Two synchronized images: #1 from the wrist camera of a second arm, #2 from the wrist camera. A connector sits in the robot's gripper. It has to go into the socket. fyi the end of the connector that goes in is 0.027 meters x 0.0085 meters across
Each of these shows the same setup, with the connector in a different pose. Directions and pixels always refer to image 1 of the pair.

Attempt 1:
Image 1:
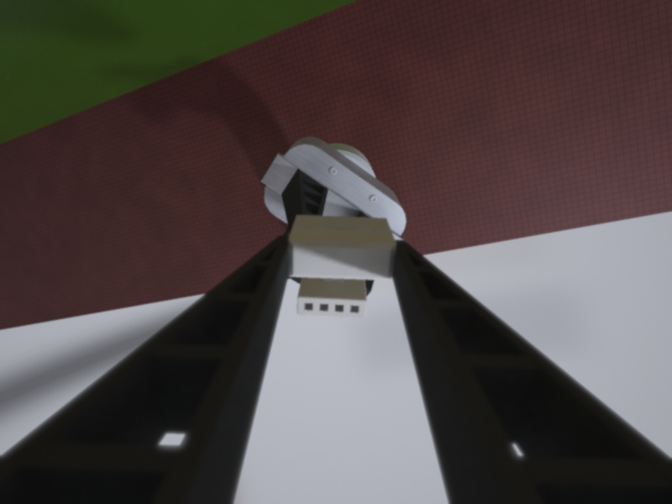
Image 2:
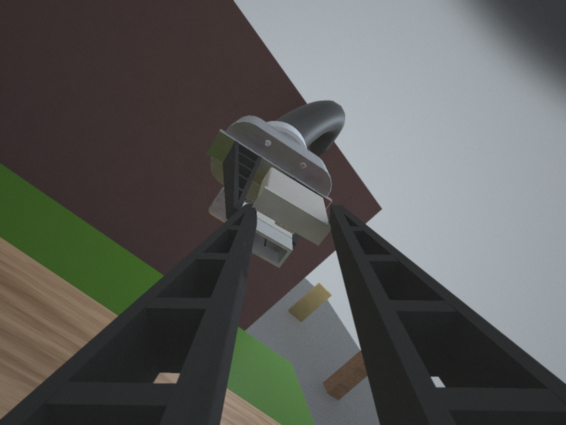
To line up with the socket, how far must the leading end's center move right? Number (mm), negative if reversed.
3.0
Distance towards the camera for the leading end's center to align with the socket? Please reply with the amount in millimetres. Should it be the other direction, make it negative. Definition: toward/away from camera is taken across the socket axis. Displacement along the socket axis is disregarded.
32.4
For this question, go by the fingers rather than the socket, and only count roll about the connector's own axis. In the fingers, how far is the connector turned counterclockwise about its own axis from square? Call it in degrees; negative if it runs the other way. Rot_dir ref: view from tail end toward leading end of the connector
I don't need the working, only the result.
-32
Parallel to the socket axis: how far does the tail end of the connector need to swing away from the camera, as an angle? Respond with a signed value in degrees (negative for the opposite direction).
3
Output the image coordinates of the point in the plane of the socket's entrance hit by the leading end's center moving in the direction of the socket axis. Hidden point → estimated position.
(331, 312)
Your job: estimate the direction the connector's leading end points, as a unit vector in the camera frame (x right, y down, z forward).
[-0.02, 0.44, -0.90]

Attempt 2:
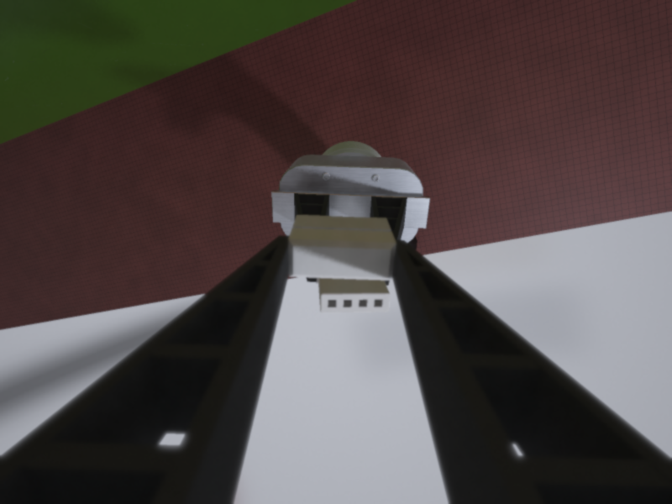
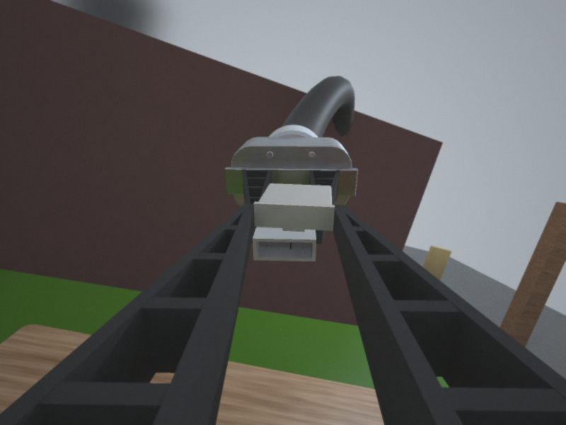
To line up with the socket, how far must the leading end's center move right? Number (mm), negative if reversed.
-3.8
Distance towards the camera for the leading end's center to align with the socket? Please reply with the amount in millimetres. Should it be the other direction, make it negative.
30.4
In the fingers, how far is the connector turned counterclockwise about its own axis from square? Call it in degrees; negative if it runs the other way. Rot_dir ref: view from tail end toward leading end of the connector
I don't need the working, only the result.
0
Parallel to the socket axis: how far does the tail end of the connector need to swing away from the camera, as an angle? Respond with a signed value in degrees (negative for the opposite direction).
0
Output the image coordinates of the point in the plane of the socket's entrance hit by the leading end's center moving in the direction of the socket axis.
(355, 307)
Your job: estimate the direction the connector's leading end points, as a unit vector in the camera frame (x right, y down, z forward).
[0.08, 0.39, -0.92]

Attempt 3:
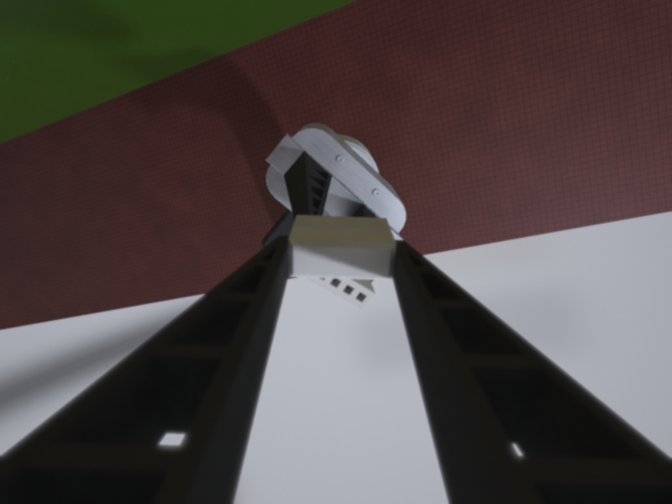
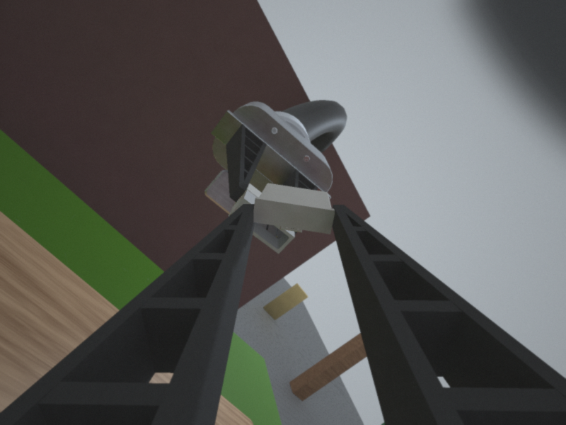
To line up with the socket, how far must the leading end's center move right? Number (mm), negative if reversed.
-0.1
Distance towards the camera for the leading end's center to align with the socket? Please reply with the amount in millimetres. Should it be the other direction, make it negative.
22.7
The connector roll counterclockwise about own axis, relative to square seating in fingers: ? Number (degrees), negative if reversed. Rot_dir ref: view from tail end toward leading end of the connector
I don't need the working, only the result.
-8
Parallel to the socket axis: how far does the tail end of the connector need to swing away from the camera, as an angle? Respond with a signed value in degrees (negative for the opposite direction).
-1
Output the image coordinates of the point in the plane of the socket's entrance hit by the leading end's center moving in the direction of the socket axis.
(342, 290)
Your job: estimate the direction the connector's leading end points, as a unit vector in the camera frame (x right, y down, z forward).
[0.10, 0.38, -0.92]
